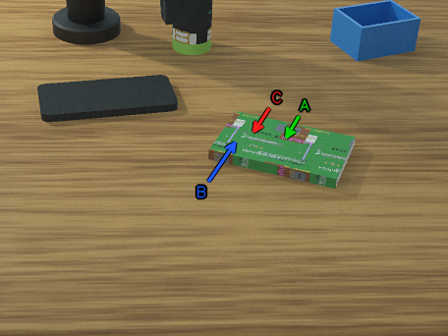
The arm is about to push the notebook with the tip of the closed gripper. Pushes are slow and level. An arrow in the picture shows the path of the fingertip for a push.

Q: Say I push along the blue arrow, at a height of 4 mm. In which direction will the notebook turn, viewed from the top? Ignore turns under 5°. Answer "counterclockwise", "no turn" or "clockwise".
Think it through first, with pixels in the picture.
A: The push goes from (209, 180) to (234, 143).
In the picture, it goes mostly up.
The center of mass is at (283, 147).
The push's line passes left of the center of mass.
Pushing up, left of the center of mass, turns it clockwise.
Answer: clockwise
